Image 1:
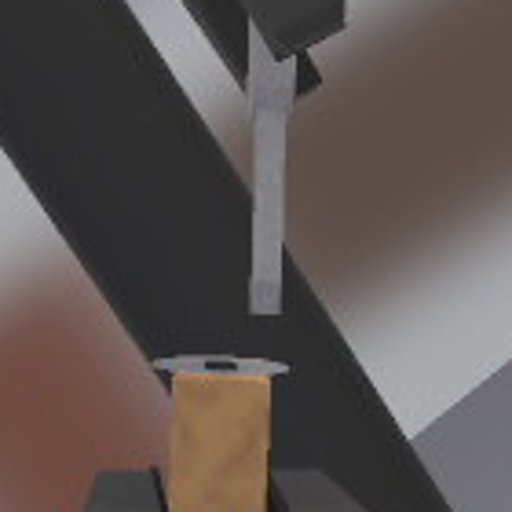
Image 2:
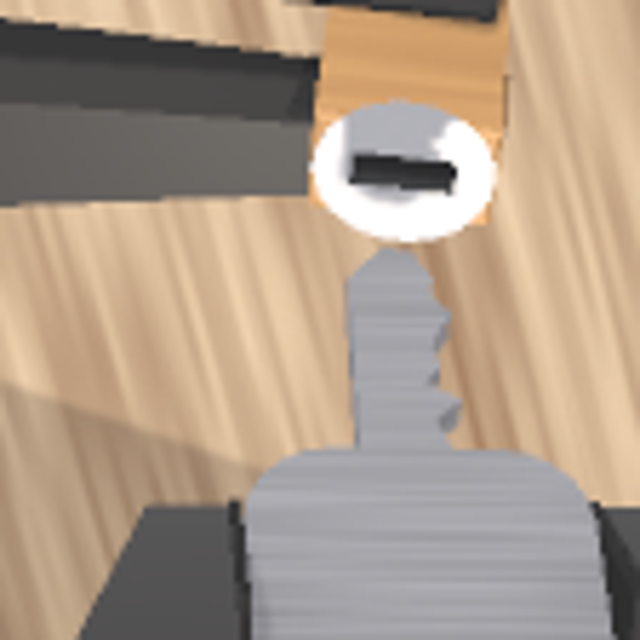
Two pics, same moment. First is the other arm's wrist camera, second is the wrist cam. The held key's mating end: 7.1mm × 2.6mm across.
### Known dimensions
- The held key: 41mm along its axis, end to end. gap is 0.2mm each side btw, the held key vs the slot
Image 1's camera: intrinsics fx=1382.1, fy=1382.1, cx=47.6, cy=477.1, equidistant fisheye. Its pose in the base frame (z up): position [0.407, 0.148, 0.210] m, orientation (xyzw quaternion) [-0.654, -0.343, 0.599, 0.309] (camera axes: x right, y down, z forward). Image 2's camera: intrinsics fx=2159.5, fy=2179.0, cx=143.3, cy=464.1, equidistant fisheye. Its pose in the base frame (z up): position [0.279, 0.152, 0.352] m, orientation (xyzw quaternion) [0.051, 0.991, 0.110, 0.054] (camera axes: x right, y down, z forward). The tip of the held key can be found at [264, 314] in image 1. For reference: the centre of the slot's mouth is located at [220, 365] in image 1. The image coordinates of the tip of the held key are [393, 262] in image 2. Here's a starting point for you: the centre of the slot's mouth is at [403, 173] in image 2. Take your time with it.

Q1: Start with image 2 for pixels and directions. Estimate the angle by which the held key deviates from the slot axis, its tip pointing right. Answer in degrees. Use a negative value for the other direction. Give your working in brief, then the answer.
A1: Tip at [393, 262]
30 mm back along its center line: [424, 603]
If it were straight, that would be at [359, 599]
The difference has a component of 65.5 px right
At about 16.1 px/mm, that's 65.5 / 16.1 = 4.1 mm
Its rear end leans asin(4.1 / 30) = 8° that way, so its tip points left
Answer: -8
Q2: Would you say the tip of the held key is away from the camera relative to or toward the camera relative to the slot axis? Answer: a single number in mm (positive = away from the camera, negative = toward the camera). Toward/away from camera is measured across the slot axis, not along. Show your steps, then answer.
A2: Image 2: tip at [393, 262], slot at [403, 173]
Image 1: tip at [264, 314], slot at [220, 365]
Let g be the gap along the axis, d the offset away from image 2's camera, and s the offset to the right in image 2
s ≈ -0.1 mm
In image 2 it looks 6.3 mm out along the axis: 0.66 g + 0.75 d = 6.3
In image 1 it looks 5.0 mm out along the axis: 0.99 g + 0.13 s = 5.0
Solving: g = 5.1 mm, d = 3.9 mm
Answer: 3.9
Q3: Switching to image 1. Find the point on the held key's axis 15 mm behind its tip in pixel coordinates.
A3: [268, 157]
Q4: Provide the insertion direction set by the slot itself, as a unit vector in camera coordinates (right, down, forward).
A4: [-0.01, 0.98, 0.21]
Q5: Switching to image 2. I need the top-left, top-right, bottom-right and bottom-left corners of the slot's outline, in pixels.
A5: [352, 151], [458, 163], [453, 195], [349, 183]
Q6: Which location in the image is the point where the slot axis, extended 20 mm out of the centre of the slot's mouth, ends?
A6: [384, 376]
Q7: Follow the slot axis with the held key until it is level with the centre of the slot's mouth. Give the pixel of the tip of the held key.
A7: [397, 214]
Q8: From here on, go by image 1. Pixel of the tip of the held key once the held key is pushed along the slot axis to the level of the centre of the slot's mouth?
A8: [262, 367]
